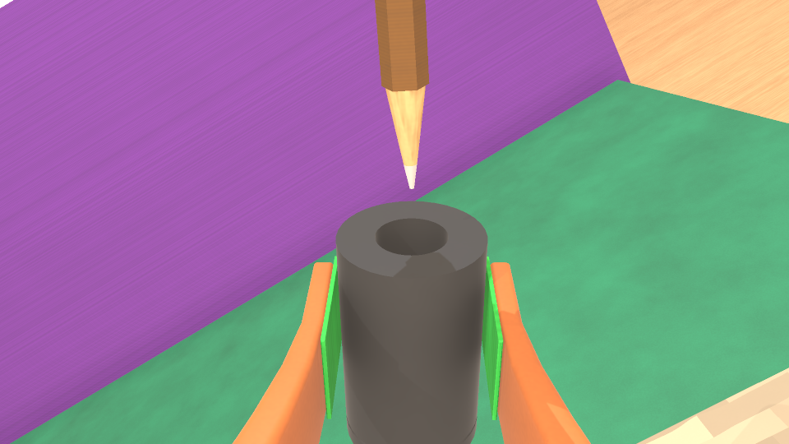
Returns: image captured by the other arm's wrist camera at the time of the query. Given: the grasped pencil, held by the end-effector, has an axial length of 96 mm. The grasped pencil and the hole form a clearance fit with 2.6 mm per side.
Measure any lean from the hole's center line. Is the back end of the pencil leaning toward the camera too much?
No
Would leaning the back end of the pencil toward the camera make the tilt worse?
No
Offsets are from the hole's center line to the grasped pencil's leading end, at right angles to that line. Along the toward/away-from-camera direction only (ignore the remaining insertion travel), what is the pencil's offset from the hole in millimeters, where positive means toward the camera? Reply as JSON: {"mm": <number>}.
{"mm": 1.2}
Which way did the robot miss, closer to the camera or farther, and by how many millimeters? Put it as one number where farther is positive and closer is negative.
-1.2 mm
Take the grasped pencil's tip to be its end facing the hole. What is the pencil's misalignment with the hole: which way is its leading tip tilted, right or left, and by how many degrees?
Right, 3 degrees
